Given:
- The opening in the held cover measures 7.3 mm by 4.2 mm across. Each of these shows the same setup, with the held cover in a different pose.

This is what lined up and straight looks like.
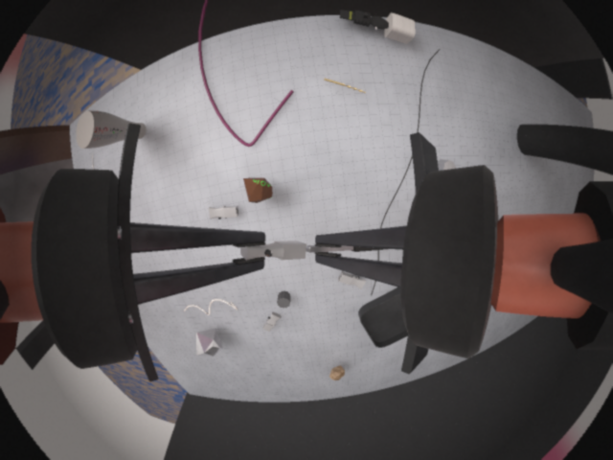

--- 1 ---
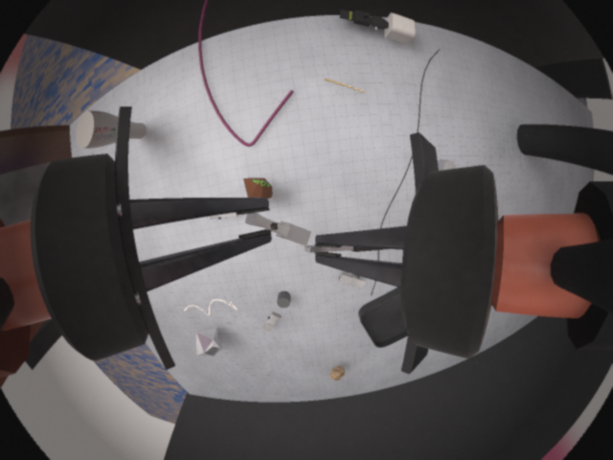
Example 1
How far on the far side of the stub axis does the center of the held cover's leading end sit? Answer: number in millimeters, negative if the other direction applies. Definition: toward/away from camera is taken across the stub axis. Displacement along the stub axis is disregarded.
-2.1
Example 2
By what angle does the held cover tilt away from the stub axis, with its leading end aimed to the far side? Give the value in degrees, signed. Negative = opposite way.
3.9
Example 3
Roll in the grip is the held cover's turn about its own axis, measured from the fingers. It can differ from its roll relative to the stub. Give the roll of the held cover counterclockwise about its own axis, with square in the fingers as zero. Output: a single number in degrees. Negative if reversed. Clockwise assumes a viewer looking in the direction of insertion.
-0.2
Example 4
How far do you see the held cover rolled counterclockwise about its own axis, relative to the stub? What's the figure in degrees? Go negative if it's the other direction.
0.0
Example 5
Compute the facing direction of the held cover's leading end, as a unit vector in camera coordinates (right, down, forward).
[0.79, 0.30, 0.54]

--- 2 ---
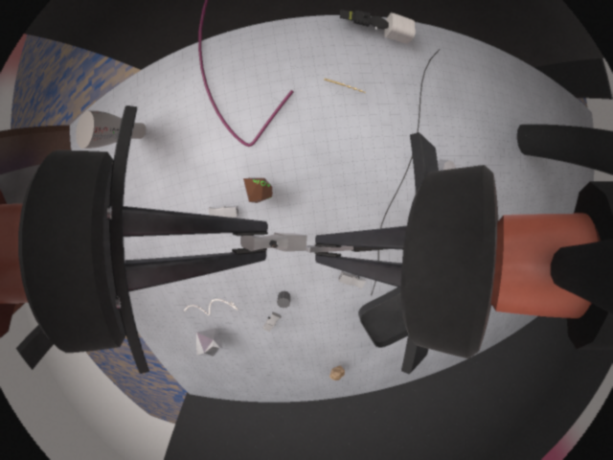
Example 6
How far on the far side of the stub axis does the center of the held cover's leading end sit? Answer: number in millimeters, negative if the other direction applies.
-1.3
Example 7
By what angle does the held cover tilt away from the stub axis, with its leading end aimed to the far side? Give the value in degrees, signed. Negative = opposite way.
11.6
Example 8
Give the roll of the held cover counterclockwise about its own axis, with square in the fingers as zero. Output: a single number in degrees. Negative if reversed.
-0.2
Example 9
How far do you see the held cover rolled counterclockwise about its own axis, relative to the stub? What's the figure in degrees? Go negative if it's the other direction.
0.0
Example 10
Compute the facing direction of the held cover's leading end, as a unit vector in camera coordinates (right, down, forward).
[0.73, 0.03, 0.68]

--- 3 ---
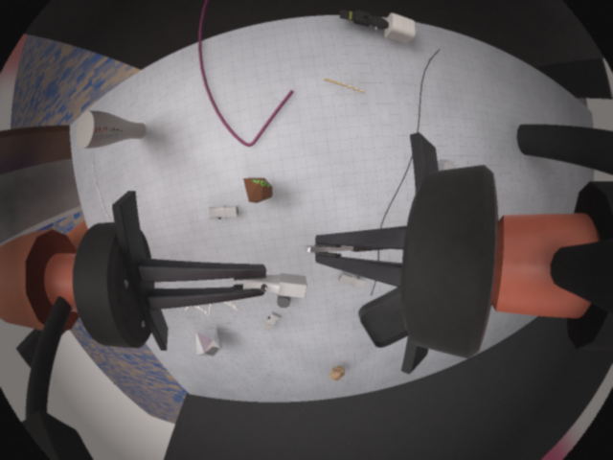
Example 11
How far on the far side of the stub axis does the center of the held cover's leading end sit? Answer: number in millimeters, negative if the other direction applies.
-1.7
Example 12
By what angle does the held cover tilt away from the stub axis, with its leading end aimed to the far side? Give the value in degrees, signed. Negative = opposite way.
-23.4
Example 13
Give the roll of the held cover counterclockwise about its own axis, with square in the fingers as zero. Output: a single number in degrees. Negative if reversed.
8.9
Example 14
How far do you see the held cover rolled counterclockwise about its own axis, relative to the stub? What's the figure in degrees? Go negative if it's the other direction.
-11.6
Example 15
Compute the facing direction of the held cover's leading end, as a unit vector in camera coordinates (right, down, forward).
[0.98, 0.14, 0.11]

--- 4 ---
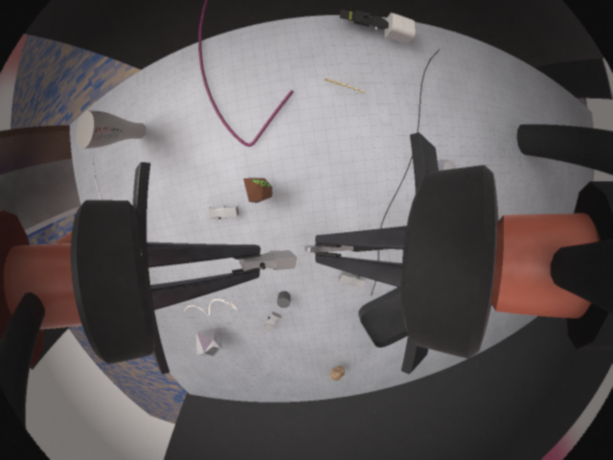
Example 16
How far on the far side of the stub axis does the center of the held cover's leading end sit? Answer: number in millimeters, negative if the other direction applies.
21.6
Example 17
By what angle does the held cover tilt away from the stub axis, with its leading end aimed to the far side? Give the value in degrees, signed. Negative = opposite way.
0.0
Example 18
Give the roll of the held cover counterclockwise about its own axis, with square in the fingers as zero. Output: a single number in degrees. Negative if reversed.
-12.0
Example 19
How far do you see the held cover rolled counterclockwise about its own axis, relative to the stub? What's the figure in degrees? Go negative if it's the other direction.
-12.0
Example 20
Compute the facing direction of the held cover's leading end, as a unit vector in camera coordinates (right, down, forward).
[0.85, 0.01, 0.52]

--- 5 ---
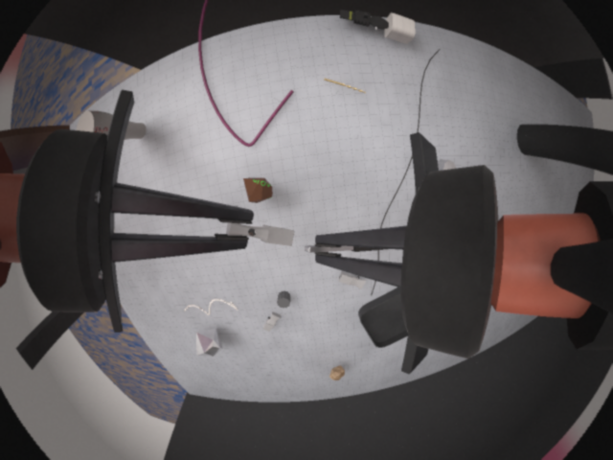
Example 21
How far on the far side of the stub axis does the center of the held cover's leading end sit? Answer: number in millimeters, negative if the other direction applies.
-2.2
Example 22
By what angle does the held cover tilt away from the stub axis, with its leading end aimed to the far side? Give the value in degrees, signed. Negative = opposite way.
-3.2
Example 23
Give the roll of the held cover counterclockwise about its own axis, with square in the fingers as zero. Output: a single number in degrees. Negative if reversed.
13.9
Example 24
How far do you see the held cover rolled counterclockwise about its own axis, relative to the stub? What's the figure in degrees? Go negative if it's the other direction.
1.5
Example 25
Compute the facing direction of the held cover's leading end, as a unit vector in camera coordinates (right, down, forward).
[0.87, 0.15, 0.46]

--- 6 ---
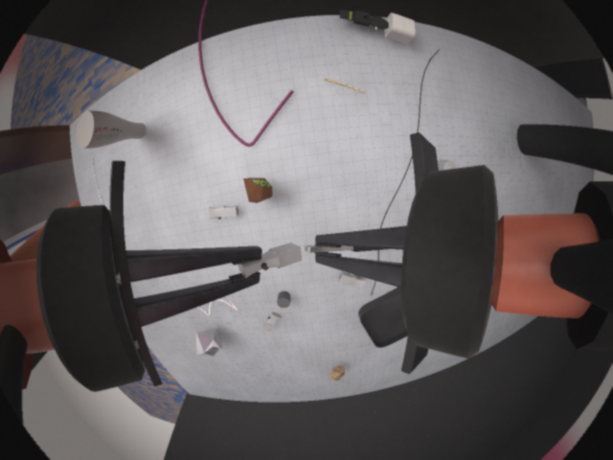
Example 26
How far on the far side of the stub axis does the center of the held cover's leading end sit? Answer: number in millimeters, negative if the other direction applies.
2.3
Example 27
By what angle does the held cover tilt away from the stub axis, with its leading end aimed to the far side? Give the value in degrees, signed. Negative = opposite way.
-2.0
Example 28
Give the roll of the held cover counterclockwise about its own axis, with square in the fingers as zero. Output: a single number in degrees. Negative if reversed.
5.7
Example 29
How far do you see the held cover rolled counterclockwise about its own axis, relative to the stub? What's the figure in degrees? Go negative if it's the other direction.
-3.0
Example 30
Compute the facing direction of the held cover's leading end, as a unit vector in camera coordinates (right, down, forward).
[0.83, -0.23, 0.50]

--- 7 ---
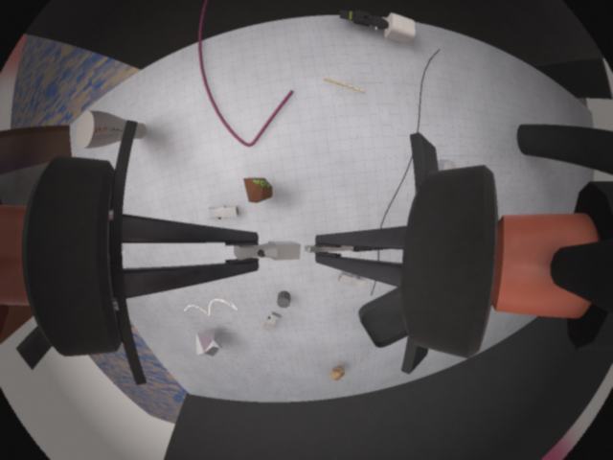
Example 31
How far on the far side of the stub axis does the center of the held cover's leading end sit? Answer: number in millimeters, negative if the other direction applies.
-0.1
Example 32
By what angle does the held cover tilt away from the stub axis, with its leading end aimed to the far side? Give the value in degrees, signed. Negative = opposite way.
0.0
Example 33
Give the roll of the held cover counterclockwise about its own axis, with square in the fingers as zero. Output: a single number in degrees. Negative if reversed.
-8.8
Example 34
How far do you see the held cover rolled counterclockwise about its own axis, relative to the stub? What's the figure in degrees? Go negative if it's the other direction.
0.0
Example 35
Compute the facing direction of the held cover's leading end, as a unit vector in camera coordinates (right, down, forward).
[0.85, 0.01, 0.52]
